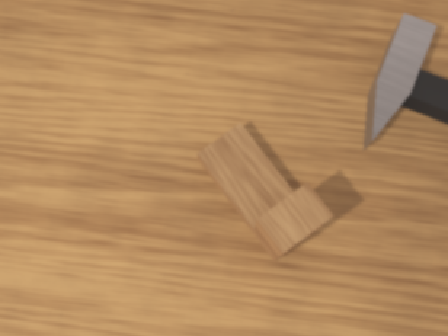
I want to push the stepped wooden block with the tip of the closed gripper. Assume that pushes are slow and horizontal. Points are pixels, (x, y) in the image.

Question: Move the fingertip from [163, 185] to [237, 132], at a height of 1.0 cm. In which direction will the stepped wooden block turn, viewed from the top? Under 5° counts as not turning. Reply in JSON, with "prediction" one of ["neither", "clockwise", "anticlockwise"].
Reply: {"prediction": "clockwise"}
